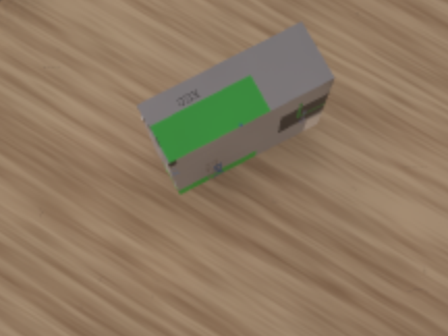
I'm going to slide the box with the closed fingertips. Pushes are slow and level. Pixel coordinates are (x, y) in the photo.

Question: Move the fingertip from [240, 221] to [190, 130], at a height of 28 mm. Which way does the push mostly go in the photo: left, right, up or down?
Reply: up

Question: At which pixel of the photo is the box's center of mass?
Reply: [235, 115]

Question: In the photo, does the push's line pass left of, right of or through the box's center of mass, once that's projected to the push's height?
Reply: Left of it

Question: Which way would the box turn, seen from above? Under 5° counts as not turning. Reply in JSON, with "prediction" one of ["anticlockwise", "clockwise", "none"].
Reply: {"prediction": "clockwise"}
